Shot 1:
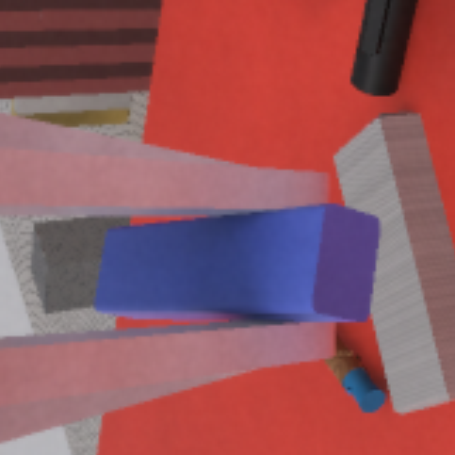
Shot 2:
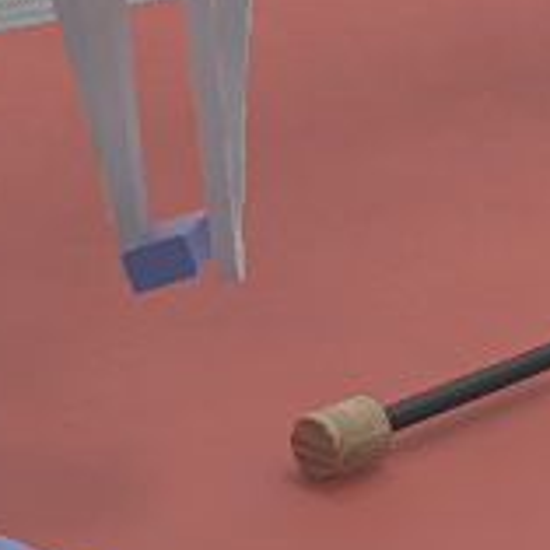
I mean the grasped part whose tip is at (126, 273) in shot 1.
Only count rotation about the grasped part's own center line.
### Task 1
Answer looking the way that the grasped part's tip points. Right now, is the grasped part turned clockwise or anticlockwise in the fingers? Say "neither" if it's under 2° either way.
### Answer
clockwise

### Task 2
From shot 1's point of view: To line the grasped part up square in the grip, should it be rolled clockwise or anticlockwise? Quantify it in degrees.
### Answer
13° anticlockwise
